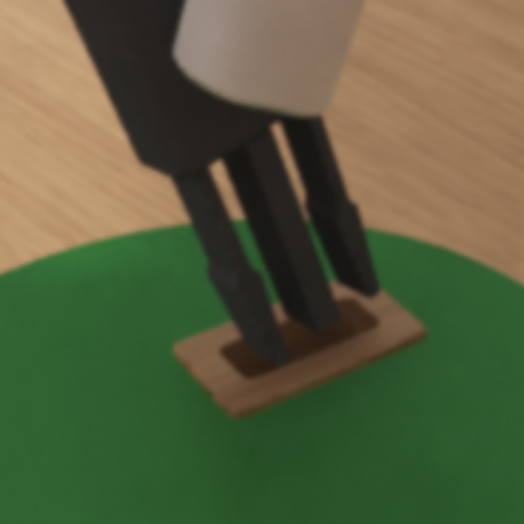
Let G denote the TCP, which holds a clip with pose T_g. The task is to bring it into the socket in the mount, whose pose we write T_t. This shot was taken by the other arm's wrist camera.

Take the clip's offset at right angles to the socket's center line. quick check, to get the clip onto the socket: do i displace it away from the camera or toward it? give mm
away from the camera, 1.1 mm
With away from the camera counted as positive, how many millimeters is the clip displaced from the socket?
-1.1 mm
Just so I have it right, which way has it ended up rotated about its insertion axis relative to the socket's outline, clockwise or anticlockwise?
Anticlockwise
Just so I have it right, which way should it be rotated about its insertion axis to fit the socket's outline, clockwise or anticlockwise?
Clockwise
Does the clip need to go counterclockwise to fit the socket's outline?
No
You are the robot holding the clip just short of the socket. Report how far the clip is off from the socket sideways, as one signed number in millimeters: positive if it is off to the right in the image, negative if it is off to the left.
+2.2 mm
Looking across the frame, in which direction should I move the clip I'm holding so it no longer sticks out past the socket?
To the left.
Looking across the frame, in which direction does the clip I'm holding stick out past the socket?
To the right.
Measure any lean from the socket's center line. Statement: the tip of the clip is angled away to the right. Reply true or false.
true
